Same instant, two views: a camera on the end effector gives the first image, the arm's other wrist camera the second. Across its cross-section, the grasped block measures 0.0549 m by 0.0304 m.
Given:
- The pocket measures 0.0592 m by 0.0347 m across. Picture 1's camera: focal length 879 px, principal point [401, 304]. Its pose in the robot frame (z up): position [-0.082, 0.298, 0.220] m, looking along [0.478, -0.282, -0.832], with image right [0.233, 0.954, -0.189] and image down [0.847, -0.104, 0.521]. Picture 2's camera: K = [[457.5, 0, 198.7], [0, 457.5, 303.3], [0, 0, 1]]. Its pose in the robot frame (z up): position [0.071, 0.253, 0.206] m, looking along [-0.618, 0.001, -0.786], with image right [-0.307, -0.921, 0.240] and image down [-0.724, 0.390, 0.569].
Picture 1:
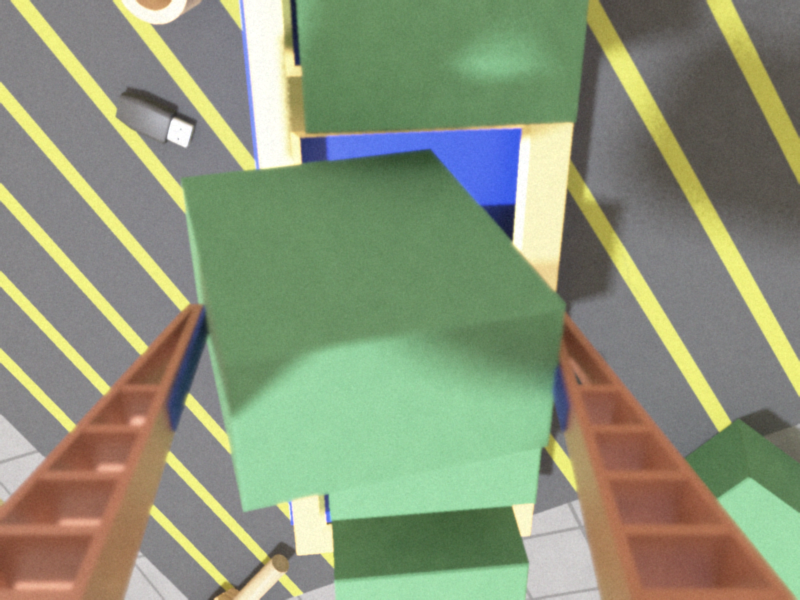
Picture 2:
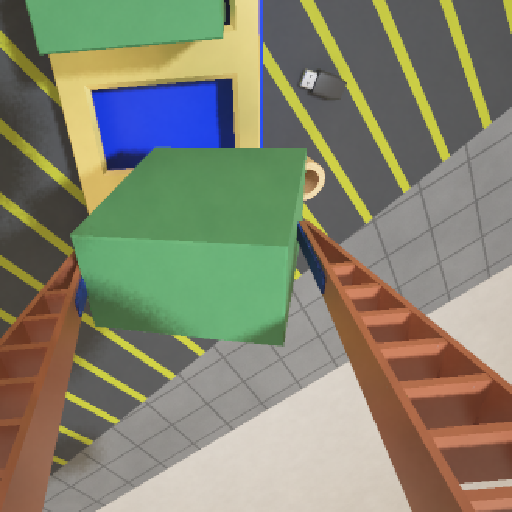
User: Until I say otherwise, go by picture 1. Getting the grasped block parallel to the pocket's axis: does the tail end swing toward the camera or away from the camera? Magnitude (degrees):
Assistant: 2° toward
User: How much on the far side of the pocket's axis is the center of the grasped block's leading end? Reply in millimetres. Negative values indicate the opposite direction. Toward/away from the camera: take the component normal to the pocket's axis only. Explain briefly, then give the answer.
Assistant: Picture 1: leading end at [313, 223], pocket at [412, 194]
Picture 2: leading end at [229, 187], pocket at [165, 128]
Let g be the gap along the axis, d the offset away from picture 1's camera, and s the offset to the right in picture 1
s ≈ -25.4 mm
In picture 1 it looks 0.3 mm out along the axis: 0.43 g + 0.89 d + 0.11 s = 0.3
In picture 2 it looks 10.1 mm out along the axis: 0.3 g - 0.78 d + 0.55 s = 10.1
Solving: g = 39.6 mm, d = -15.6 mm
=> -15.6
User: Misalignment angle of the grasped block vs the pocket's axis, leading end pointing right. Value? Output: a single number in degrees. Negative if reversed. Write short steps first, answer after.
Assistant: Leading end at [313, 223]
50 mm back along its center line: [372, 346]
If it were straight, that would be at [319, 350]
The difference has a component of 53.1 px right
At about 5.6 px/mm, that's 53.1 / 5.6 = 9.5 mm
Its tail end leans asin(9.5 / 50) = 11° that way, so its leading end points left
=> -11
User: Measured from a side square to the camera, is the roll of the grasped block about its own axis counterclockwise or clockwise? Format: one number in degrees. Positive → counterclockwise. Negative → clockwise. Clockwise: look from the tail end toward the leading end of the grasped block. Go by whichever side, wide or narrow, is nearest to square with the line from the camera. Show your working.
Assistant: Across its leading end, its midline runs from [192, 240] to [426, 208]
Square to the camera, that would run from [204, 275] to [419, 172]
So it's rolled about 20° clockwise
=> -20
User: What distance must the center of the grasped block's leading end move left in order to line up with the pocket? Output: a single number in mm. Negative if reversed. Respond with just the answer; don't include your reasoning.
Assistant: -25.4
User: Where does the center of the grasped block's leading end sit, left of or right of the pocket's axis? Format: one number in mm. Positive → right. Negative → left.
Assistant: -25.4
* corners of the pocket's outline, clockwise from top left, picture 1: [299, 139], [523, 129], [514, 245], [307, 256]
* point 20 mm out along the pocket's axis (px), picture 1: [421, 227]
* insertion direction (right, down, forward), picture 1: [-0.11, -0.53, 0.84]
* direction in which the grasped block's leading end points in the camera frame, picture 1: [-0.30, -0.51, 0.80]
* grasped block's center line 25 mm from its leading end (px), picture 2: [215, 217]
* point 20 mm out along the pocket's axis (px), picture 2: [159, 143]
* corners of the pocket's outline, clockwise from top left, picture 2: [89, 90], [232, 78], [235, 163], [106, 171]
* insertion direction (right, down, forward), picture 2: [0.05, -0.61, 0.79]
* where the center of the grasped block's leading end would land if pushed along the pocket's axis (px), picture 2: [229, 152]
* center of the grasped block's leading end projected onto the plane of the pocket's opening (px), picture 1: [309, 157]
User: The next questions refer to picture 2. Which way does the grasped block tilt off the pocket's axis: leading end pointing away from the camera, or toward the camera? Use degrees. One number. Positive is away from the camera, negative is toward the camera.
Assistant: -2
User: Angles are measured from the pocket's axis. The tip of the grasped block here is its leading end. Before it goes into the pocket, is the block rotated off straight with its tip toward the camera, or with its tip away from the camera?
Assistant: It's rotated with its tip toward the camera.
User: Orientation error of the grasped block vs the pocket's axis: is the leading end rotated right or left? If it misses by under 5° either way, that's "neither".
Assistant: right
